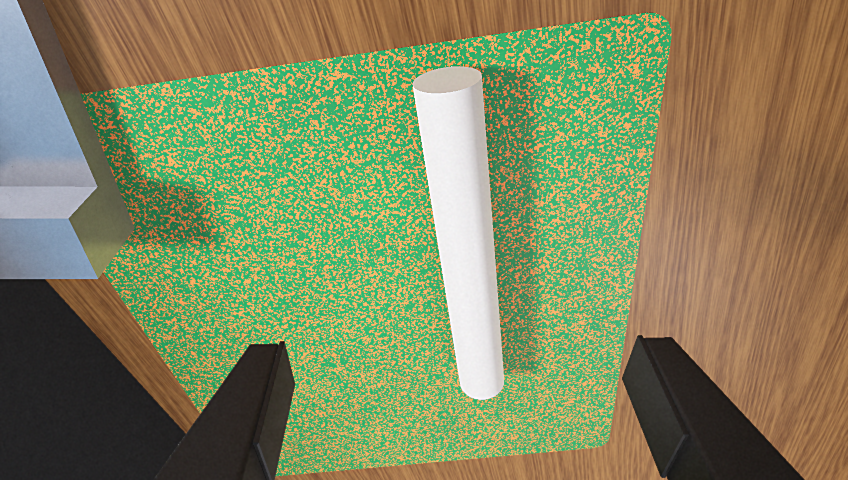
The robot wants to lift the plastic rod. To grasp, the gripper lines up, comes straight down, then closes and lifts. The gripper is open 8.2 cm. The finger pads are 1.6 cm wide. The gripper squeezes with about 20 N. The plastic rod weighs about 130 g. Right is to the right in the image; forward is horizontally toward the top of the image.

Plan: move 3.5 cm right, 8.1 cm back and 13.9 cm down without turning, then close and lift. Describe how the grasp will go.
It's held firmly, and lifts cleanly.

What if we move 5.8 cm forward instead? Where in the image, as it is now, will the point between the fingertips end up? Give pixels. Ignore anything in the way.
(474, 143)

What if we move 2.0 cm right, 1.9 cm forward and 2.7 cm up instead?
(589, 407)

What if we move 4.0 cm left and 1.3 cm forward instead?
(286, 323)

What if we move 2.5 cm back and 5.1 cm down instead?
(446, 290)
